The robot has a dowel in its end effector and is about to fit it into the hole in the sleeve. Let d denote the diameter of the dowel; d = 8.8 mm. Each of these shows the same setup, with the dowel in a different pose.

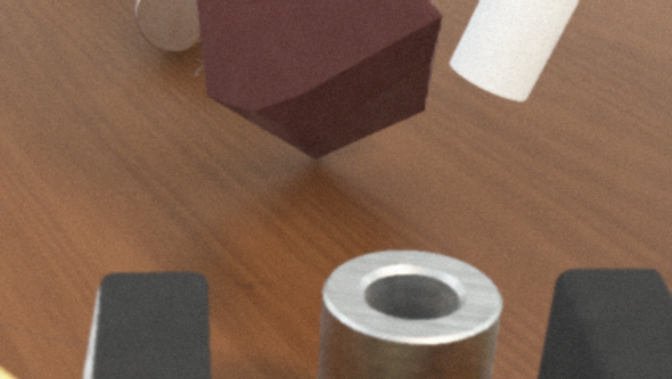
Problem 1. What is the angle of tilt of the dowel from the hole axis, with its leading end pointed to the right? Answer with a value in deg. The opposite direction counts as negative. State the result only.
-20

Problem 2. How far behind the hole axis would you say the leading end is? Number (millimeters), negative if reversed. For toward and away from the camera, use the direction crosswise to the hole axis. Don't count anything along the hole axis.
7.1

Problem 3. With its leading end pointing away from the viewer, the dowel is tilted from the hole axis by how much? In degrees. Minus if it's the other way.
-7

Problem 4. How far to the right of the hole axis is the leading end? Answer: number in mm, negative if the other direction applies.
5.5

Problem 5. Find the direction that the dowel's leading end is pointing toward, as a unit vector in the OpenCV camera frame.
[-0.37, 0.79, 0.49]

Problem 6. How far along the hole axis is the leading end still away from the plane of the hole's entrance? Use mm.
21.9 mm

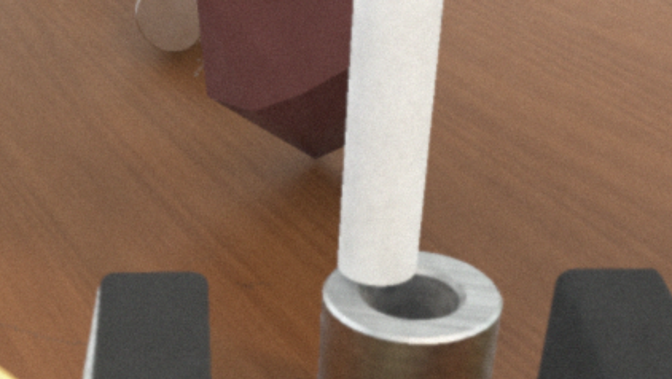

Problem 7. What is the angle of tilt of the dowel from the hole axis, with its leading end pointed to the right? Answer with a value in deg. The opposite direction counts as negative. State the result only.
0

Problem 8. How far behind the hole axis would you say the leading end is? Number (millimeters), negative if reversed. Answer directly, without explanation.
4.9

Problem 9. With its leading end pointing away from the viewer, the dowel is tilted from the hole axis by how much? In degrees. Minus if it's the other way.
0

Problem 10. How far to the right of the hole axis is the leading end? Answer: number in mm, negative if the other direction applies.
-4.1

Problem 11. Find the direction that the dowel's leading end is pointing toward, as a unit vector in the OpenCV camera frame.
[-0.01, 0.82, 0.58]

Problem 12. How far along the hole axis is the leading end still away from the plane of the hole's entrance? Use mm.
0.1 mm

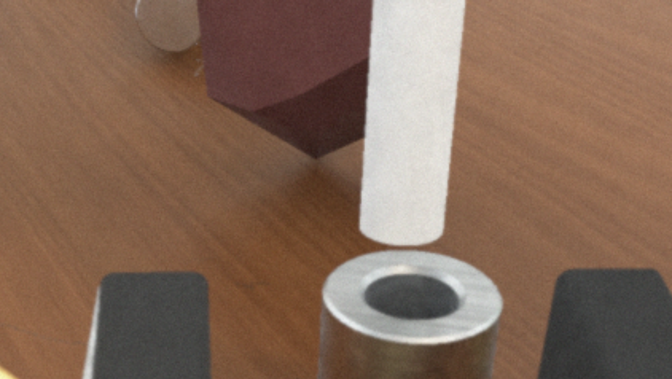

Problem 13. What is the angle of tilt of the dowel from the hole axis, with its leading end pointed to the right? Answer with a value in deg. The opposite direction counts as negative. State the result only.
1

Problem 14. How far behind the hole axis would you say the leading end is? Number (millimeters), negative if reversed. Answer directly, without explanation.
0.1

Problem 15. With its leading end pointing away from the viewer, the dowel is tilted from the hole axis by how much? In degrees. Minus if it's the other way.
-4

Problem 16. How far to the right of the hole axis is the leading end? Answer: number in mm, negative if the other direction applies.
-1.8

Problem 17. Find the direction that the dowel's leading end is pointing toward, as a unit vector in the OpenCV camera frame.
[-0.01, 0.85, 0.52]

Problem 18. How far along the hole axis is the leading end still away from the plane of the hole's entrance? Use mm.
7.6 mm
